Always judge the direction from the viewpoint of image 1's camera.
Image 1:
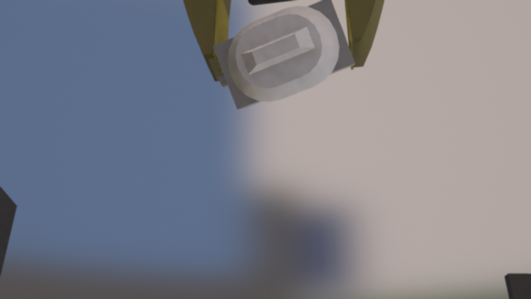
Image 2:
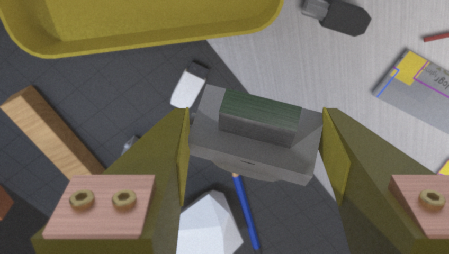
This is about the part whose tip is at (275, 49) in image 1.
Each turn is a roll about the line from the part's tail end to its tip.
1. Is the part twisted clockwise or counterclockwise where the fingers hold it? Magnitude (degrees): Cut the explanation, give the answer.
16° counterclockwise

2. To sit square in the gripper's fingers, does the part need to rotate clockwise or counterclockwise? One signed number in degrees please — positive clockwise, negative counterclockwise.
16
